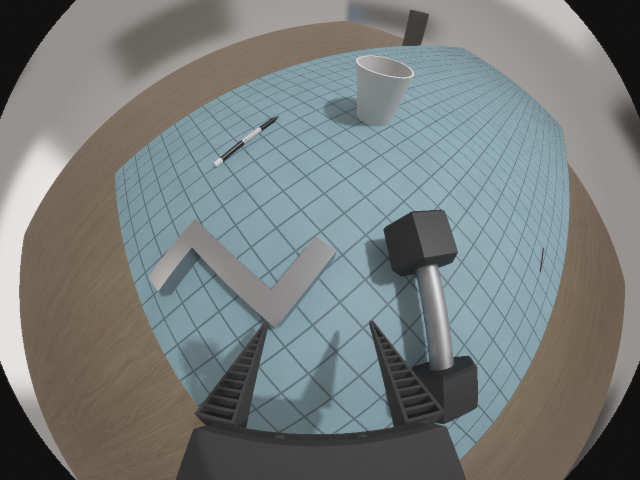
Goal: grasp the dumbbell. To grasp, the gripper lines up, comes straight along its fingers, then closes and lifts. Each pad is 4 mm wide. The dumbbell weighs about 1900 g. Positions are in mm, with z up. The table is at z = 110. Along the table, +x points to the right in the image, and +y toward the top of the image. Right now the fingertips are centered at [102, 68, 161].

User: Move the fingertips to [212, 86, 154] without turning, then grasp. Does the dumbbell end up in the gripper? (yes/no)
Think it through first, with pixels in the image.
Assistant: Open fingertips: [401, 299] and [471, 291]
Their height above the table: 44 mm
Way in: clear.
The fingers overlap it by 2 mm from their tips.
They meet a corner or a slope.
That's too steep for friction to hold.
Answer: no

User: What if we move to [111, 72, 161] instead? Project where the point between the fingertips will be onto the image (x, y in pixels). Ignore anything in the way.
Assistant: [330, 318]

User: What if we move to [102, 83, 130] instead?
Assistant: [318, 306]
